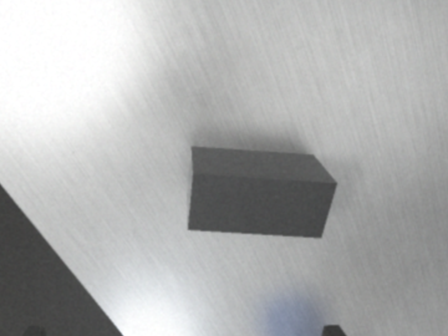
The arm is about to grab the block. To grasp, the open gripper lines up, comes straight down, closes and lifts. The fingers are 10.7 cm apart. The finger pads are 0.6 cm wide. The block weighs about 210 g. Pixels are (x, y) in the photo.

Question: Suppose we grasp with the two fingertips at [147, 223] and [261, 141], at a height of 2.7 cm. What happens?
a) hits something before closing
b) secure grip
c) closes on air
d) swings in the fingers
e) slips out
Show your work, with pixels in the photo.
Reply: Way in: clear.
The fingers overlap it by 2.8 cm from their tips.
They meet a corner or a slope.
That's too steep for friction to hold.
Answer: e
